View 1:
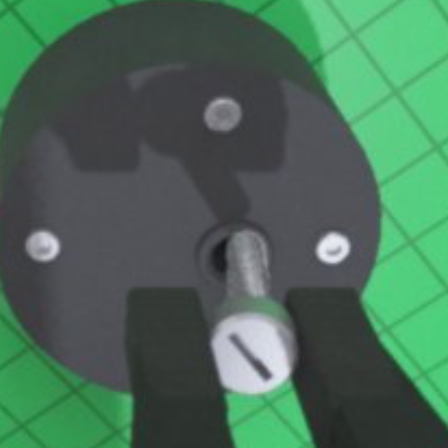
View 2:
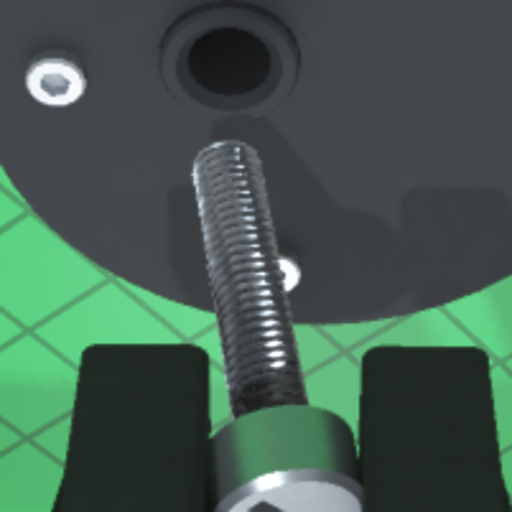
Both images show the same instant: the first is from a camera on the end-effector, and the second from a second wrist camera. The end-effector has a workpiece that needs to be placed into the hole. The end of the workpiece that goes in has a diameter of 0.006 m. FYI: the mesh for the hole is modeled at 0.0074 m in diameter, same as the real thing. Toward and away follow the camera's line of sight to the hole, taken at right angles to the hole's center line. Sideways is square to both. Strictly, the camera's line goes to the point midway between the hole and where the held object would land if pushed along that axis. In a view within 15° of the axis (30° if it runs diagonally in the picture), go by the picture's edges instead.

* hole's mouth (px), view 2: [229, 68]
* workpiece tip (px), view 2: [225, 162]
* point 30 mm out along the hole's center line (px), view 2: [213, 317]
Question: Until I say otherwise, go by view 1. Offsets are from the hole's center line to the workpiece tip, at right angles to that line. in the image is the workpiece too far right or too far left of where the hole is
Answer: too far right
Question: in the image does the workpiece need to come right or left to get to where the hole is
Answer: left
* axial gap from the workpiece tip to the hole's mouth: 6.1 mm
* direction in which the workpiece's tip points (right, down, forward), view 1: [0.17, -0.34, 0.92]
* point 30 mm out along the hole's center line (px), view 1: [273, 371]
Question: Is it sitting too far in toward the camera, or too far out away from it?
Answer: Too far in toward the camera
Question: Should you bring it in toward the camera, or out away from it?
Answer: Out away from it
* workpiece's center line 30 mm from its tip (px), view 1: [250, 338]
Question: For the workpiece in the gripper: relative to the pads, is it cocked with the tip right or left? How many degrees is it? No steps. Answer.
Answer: right, 9.6°
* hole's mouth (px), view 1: [235, 259]
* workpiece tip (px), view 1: [246, 248]
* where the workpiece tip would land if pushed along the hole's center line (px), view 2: [228, 118]
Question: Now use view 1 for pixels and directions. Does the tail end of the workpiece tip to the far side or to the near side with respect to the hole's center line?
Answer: near side
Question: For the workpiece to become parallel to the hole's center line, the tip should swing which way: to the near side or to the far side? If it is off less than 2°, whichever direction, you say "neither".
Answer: near side
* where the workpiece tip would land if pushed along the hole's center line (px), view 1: [239, 229]
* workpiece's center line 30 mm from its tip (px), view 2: [279, 461]
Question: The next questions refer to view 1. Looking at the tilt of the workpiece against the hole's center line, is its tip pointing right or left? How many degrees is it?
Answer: right, 6.4°
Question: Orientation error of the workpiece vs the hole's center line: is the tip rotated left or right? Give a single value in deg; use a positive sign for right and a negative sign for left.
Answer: 6.4
